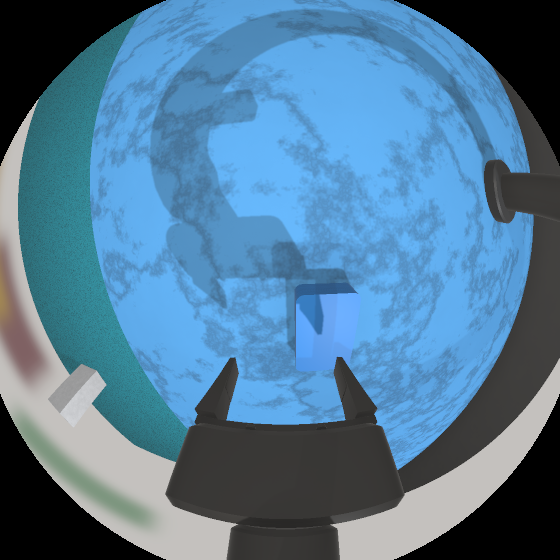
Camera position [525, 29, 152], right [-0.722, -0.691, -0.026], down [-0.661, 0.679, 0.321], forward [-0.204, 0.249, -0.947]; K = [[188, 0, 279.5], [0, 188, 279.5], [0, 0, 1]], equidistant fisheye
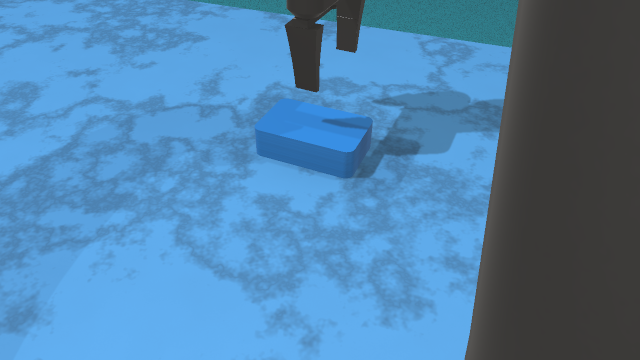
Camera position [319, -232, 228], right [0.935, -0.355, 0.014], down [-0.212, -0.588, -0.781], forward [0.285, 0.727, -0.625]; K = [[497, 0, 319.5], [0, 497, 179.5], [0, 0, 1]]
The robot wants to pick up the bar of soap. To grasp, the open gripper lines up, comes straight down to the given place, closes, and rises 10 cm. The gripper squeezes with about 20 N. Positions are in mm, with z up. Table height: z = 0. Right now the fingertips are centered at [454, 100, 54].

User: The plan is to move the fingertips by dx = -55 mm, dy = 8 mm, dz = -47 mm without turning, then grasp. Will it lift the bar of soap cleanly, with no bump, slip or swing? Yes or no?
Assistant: No

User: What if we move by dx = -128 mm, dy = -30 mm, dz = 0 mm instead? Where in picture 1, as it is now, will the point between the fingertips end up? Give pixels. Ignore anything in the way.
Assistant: [392, 400]
